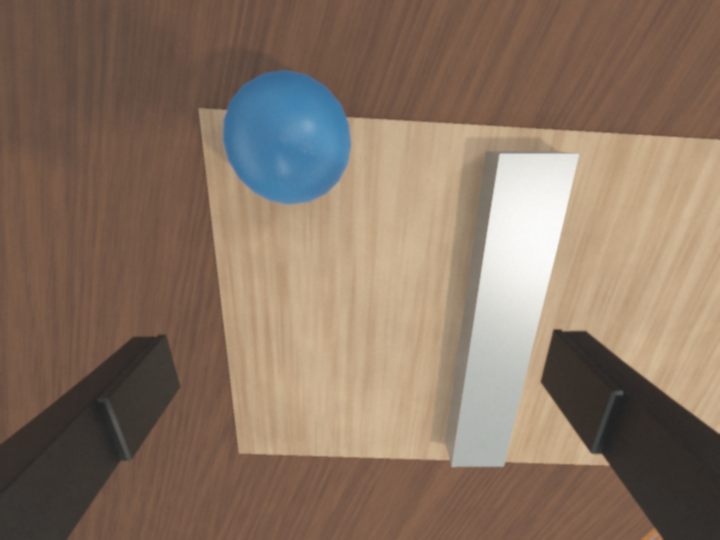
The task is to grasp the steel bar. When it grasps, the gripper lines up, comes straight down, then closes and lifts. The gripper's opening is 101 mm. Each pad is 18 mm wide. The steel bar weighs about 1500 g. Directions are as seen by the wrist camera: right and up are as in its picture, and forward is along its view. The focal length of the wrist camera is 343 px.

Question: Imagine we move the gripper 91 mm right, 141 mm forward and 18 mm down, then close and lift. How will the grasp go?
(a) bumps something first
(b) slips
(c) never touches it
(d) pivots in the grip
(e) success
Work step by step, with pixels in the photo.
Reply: Open fingertips: (419, 332) and (567, 330)
Their height above the table: 6 mm
Way in: clear.
The fingers overlap it by 15 mm from their tips.
Width at the pads: 40 mm
Once gripped, the pads press on it head-on.
Weight: about 1500 g
Center of mass: (496, 333), 2 mm horizontally from the middle of where it's gripped
The pads can hold that.
Answer: e
